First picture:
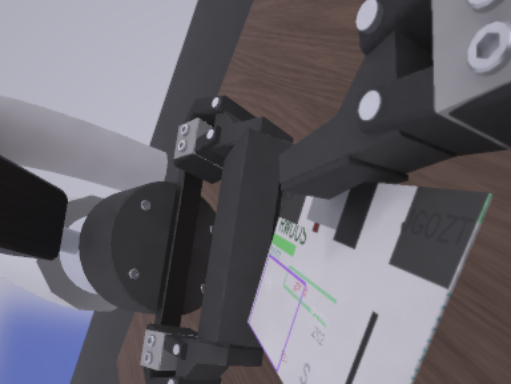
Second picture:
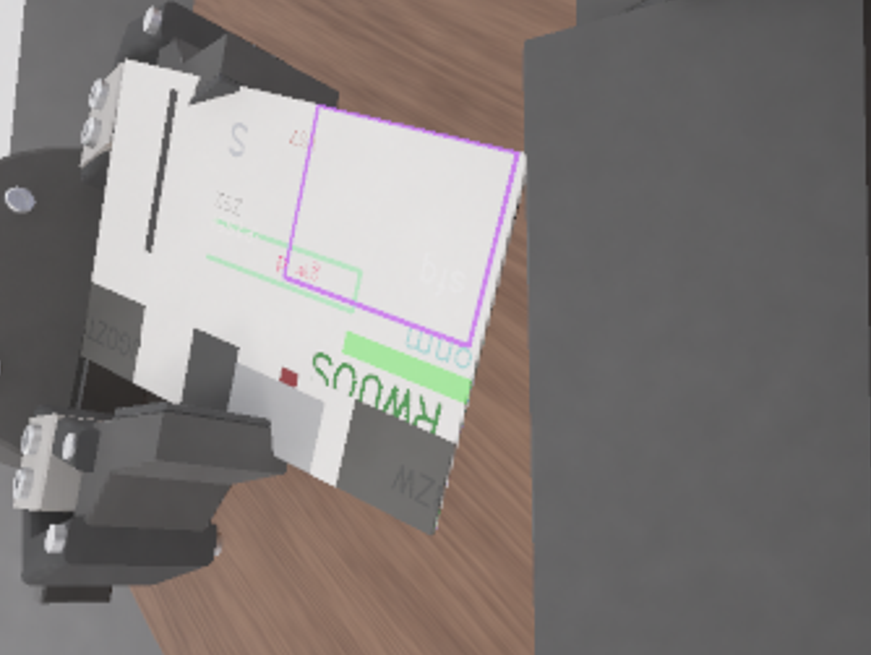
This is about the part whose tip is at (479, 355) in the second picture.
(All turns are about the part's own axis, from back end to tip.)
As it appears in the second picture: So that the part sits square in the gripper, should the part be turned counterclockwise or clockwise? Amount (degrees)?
Clockwise, 14 deg
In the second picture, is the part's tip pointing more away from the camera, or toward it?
Toward
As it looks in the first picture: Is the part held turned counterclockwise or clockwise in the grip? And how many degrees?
Clockwise, 14 deg
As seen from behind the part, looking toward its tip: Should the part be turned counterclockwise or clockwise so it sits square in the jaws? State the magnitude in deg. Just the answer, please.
Counterclockwise, 14 deg
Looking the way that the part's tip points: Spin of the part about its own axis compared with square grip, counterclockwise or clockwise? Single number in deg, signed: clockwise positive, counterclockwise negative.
14
